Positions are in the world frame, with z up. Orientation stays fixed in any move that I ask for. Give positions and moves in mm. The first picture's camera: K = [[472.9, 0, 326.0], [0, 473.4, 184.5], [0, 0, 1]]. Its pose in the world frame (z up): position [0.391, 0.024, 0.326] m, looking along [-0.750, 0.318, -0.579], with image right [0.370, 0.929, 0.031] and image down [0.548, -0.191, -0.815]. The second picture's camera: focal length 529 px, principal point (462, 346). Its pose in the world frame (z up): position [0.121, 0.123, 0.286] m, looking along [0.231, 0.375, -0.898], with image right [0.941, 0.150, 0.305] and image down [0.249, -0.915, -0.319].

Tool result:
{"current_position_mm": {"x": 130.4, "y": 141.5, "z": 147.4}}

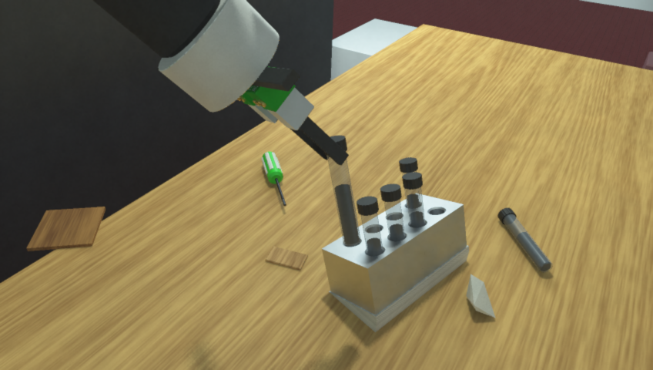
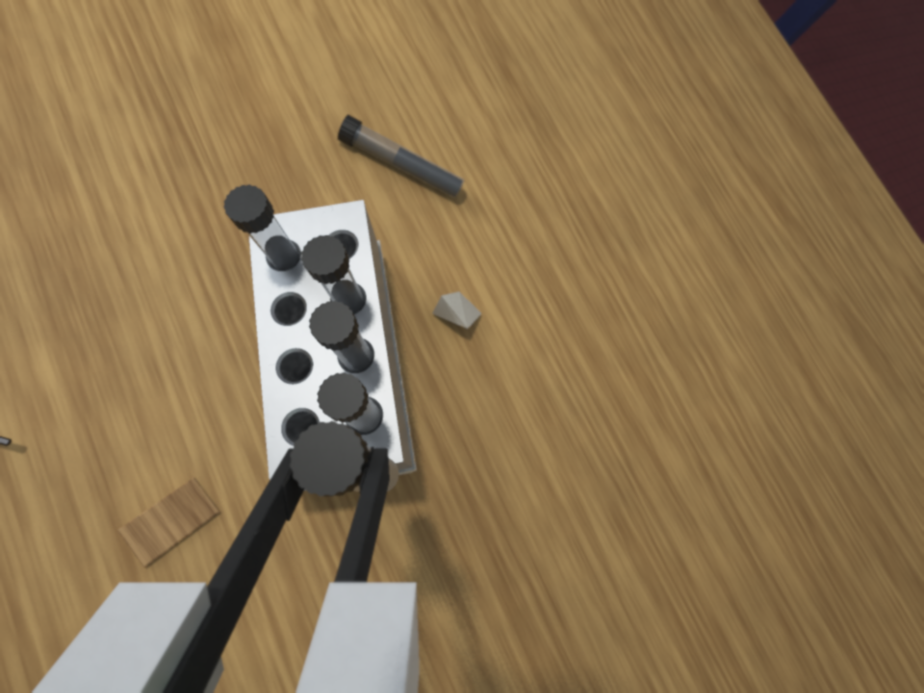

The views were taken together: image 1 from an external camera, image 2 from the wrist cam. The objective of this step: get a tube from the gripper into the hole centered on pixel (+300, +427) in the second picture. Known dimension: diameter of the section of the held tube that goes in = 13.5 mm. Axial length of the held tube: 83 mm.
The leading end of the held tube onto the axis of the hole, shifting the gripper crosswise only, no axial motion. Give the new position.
{"x": 89.6, "y": 156.4, "z": 136.5}
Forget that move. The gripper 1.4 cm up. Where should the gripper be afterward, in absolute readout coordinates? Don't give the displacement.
{"x": 130.4, "y": 141.5, "z": 161.4}
